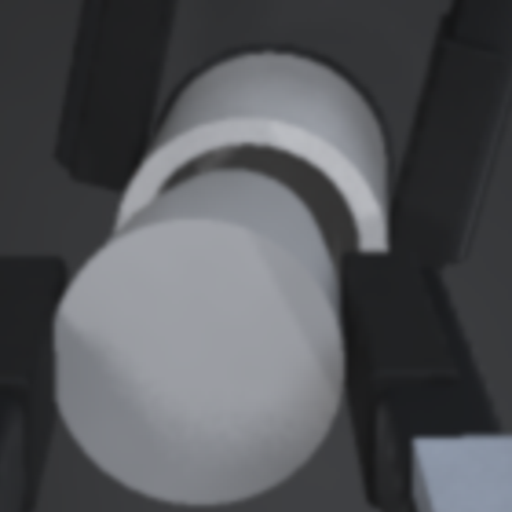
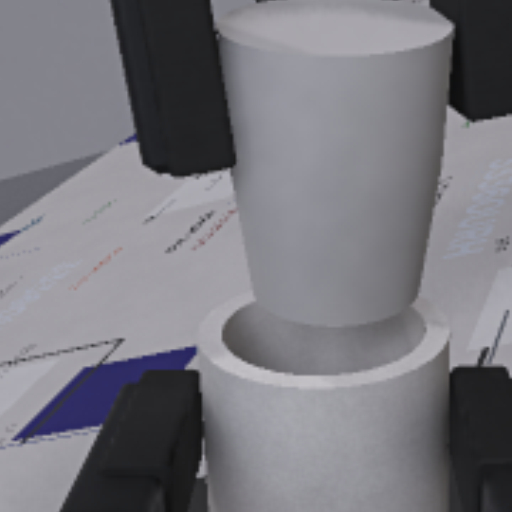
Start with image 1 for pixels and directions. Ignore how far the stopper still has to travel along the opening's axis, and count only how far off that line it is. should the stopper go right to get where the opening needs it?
yes

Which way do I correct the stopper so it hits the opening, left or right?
right

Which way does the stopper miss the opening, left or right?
left

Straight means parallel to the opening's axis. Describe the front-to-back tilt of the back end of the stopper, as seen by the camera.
Leaning toward the camera

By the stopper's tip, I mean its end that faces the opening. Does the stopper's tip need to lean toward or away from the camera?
It needs to lean toward the camera.
